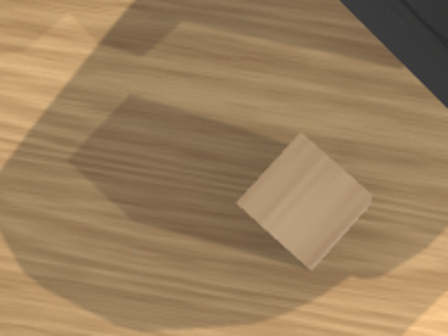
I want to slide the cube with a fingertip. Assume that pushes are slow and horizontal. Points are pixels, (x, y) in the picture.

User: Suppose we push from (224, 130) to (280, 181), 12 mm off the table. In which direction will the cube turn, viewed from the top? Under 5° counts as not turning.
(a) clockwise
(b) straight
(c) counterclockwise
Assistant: b
